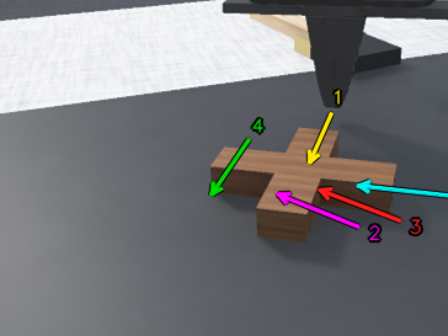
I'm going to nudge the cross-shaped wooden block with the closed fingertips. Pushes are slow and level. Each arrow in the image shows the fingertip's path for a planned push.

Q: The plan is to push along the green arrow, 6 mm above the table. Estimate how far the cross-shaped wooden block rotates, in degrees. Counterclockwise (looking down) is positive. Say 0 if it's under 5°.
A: 39

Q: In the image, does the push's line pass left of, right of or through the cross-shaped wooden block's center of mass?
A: Left of it

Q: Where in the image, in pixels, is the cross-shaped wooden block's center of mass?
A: (302, 178)

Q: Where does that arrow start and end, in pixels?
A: From (248, 140) to (211, 194)
